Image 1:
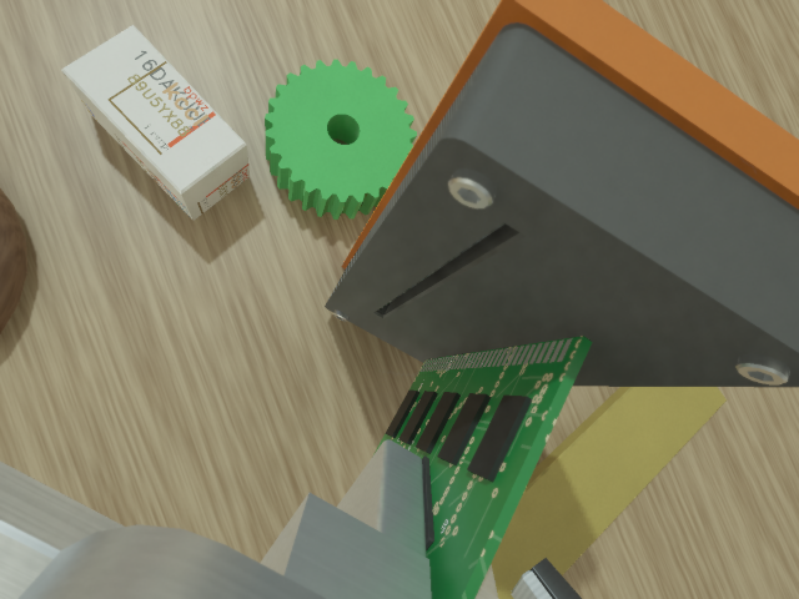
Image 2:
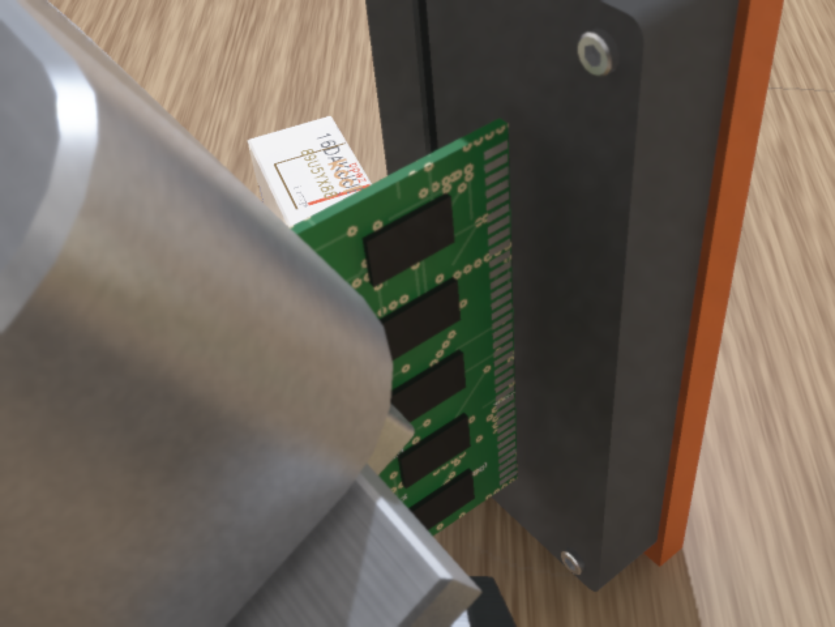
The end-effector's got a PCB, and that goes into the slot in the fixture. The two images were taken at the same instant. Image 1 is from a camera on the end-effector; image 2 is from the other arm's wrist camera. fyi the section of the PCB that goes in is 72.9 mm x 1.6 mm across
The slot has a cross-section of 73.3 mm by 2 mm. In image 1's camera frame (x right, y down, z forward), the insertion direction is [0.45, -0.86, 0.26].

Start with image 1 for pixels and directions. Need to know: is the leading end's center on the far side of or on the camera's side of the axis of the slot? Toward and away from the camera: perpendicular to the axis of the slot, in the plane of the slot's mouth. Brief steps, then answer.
Image 1: leading end at [481, 353], slot at [420, 289]
Image 2: leading end at [510, 327], slot at [437, 210]
Let g be the gap along the axis, d the offset away from image 1's camera, and s the offset to the right in image 1
s ≈ 15.6 mm
In image 1 it looks 5.8 mm out along the axis: 0.96 g + 0.29 d - 0.03 s = 5.8
In image 2 it looks 20.1 mm across the axis (down is positive): 0.86 d + 0.52 s = 20.1
Solving: g = 2.3 mm, d = 13.9 mm
=> far side

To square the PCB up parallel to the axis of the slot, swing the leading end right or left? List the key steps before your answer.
Leading end at [481, 353]
20 mm back along its center line: [434, 442]
If it were straight, that would be at [438, 445]
The difference has a component of 4.5 px left
At about 5.29 px/mm, that's 4.5 / 5.29 = 0.9 mm
Its tail end leans asin(0.9 / 20) = 3° that way, so its leading end points right
=> left

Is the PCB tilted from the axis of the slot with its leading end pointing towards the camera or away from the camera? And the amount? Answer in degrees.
0°
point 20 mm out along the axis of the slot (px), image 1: [368, 389]
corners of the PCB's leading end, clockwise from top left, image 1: [427, 358], [577, 335], [586, 341], [432, 361]
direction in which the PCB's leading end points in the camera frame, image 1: [0.49, -0.83, 0.26]
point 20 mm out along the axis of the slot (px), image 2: [329, 273]
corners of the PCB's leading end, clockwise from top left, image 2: [501, 127], [509, 133], [518, 472], [512, 466]
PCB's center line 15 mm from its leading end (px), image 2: [428, 378]
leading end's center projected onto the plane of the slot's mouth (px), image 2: [522, 320]
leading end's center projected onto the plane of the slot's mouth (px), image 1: [485, 343]

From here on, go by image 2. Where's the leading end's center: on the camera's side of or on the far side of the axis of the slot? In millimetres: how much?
4.6 mm to the camera's side

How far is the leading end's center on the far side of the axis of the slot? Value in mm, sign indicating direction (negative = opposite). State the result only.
-4.6
